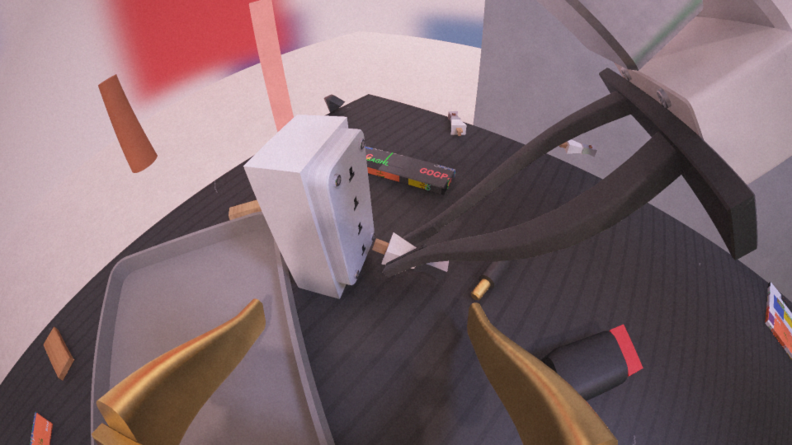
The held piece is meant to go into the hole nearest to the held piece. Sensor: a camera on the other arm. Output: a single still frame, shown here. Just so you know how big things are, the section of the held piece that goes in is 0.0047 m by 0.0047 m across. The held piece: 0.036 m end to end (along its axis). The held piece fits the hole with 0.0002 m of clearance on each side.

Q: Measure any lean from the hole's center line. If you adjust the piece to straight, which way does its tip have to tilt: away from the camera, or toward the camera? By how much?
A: Away from the camera, 13 degrees
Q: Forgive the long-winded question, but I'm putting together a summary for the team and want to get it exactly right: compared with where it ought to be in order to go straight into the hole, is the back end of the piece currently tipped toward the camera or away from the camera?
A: Away
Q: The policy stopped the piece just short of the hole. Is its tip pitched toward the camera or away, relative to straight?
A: Its tip is pitched toward the camera.
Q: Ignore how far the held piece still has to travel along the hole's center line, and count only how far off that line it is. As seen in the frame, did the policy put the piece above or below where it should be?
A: Above
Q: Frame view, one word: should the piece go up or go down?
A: down
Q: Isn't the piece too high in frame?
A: Yes
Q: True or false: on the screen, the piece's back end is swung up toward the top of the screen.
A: False
